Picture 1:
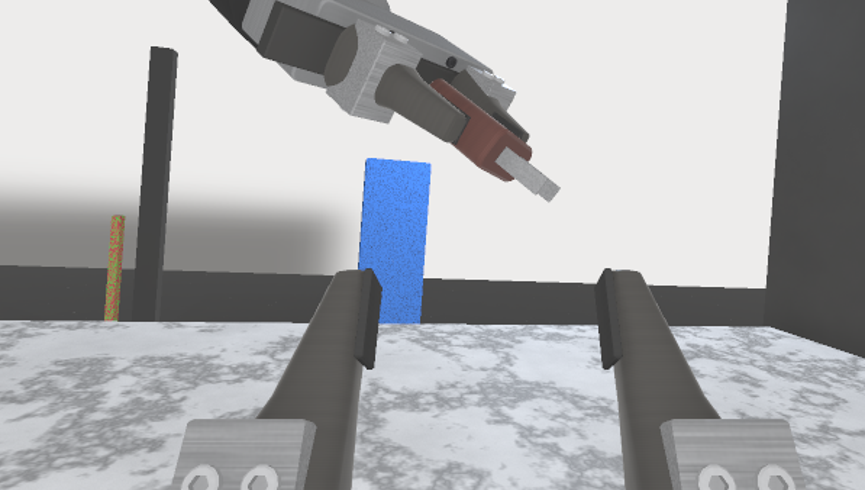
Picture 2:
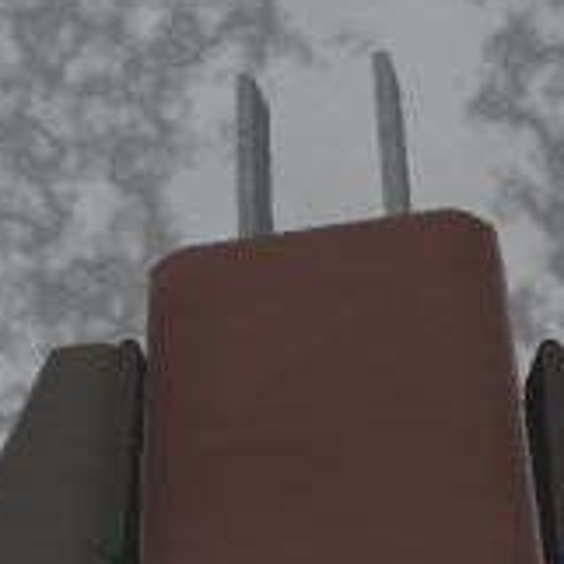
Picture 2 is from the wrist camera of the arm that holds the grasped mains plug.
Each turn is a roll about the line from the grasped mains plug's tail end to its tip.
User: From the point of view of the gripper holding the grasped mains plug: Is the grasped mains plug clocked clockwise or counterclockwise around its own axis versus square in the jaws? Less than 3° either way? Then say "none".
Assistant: counterclockwise
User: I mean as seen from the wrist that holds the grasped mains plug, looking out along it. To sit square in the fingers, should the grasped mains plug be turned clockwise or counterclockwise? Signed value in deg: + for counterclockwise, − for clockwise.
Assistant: -12.2
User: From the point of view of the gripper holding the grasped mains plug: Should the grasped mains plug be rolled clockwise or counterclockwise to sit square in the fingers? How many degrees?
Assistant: clockwise, 12.2°
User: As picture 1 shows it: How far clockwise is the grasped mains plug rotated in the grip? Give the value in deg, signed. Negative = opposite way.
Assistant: +12.2
